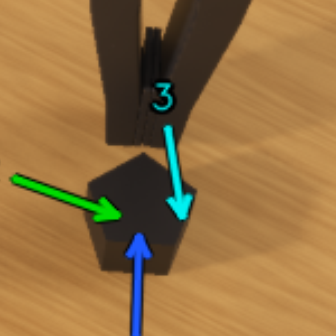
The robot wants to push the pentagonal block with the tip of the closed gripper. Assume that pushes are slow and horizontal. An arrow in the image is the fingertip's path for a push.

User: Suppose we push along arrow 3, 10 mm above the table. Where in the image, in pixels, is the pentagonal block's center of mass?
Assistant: (138, 217)

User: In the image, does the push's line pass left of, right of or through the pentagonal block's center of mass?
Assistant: Right of it

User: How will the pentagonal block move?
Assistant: It slides, and turns clockwise by about 25° (seen from above).
